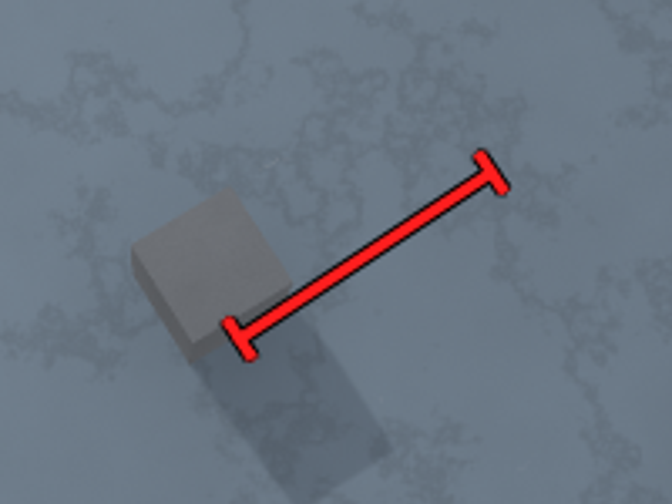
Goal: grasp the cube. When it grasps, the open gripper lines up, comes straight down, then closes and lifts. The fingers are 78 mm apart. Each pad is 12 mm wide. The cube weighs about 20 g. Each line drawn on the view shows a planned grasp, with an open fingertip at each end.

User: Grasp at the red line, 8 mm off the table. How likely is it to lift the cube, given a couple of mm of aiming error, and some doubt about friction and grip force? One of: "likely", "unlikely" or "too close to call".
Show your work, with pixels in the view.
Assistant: Open fingertips: [239, 338] and [491, 172]
Way in: a finger hits the cube at [229, 305].
Answer: unlikely
